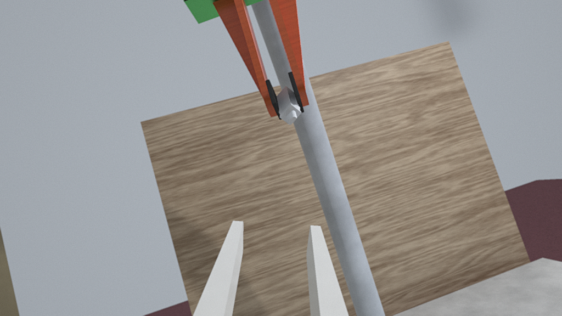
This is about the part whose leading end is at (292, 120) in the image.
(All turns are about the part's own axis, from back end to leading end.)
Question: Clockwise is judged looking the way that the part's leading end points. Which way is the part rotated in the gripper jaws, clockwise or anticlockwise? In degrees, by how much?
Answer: Clockwise, 31.3°
